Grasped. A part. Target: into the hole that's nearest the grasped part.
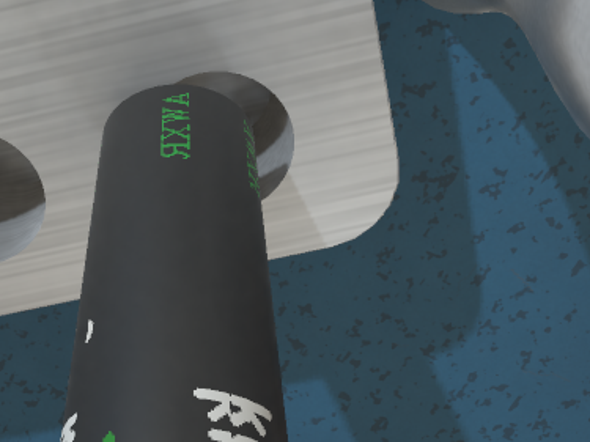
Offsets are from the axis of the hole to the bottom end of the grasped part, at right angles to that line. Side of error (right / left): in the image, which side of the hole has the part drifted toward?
Left

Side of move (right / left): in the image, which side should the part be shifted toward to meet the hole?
Right

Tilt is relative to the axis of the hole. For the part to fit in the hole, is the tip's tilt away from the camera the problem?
No

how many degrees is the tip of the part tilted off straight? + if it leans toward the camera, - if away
+20.3°

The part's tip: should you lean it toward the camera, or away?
away

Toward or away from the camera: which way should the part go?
Away from the camera
